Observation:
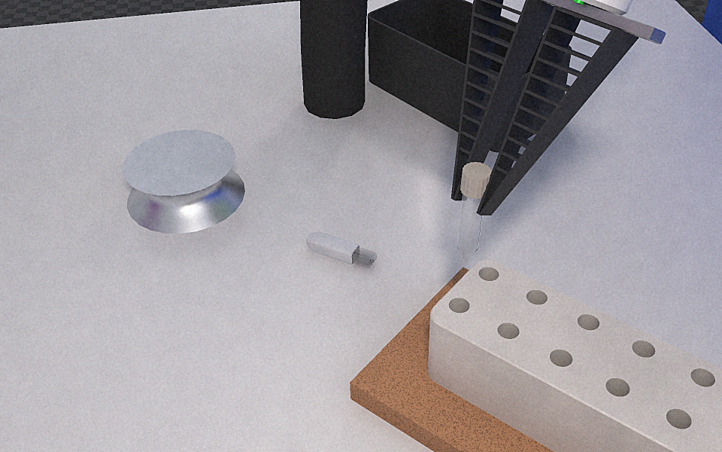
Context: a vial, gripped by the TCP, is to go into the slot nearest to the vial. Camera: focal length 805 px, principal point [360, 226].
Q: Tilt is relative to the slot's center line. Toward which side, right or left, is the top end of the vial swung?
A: right
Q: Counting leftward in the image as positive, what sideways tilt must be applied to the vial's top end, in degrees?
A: 2°
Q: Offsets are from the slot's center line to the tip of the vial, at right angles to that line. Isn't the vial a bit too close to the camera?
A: No
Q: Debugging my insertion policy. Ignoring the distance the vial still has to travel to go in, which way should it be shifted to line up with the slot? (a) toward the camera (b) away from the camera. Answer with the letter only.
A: a
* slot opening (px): [459, 305]
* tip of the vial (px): [465, 259]
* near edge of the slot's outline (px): [458, 312]
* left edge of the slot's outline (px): [448, 304]
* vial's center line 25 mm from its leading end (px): [469, 228]
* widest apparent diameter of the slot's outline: 21 px
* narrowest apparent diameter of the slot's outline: 15 px
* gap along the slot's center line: 35.7 mm
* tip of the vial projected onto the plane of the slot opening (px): [462, 302]
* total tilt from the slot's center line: 2°
